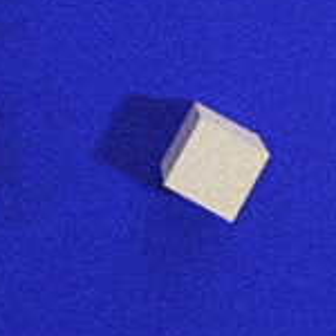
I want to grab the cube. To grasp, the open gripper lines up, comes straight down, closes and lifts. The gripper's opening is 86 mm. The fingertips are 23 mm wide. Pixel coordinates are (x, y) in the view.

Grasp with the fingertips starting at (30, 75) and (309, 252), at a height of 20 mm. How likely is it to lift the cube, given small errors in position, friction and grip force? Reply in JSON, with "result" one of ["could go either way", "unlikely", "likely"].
{"result": "could go either way"}
